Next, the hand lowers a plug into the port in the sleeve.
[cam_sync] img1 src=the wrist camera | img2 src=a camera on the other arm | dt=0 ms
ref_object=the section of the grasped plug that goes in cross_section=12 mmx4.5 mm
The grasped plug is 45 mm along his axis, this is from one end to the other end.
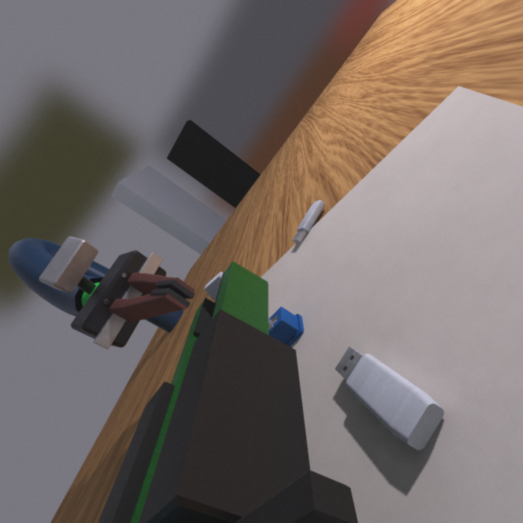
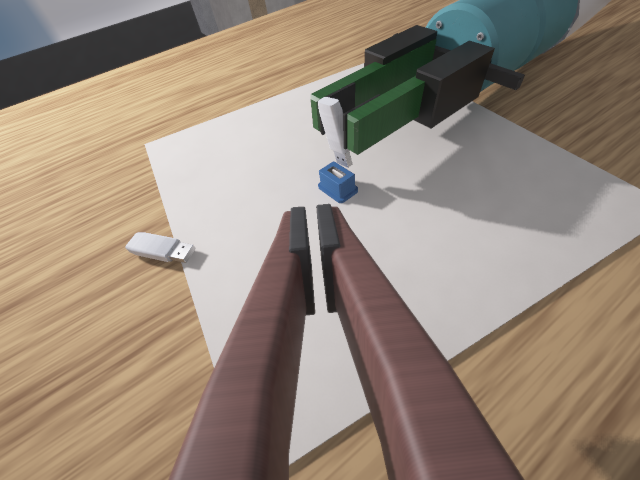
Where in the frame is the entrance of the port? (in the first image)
(270, 323)
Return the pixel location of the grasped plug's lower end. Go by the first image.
(266, 329)
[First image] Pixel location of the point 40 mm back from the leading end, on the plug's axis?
(219, 286)
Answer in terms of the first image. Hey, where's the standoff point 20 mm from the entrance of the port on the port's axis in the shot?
(245, 307)
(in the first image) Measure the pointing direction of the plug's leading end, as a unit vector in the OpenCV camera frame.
[0.69, 0.69, 0.23]
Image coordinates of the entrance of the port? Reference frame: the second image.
(336, 172)
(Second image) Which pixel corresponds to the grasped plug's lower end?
(344, 163)
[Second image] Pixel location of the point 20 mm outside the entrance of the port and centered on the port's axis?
(334, 147)
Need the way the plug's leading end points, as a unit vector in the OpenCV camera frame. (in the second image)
[0.27, 0.65, 0.71]
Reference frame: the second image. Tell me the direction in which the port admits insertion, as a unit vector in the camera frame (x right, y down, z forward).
[0.11, 0.62, 0.78]
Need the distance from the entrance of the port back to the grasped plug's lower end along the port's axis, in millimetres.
2.9 mm
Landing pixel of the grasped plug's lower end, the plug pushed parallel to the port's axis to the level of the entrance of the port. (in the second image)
(344, 167)
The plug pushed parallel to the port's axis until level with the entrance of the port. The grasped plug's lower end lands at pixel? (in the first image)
(270, 332)
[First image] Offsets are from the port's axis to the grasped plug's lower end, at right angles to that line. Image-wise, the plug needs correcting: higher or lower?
Higher
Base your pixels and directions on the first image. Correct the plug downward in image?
No
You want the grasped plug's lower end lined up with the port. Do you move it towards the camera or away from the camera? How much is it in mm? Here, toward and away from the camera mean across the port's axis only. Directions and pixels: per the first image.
Away, 6.2 mm
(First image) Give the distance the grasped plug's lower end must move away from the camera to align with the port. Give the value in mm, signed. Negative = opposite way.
6.2
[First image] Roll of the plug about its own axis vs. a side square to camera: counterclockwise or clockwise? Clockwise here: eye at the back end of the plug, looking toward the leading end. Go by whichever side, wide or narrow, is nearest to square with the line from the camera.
Clockwise
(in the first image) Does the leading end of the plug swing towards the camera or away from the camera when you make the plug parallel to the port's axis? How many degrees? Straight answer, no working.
Towards, 1°
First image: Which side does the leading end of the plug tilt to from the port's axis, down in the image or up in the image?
Down
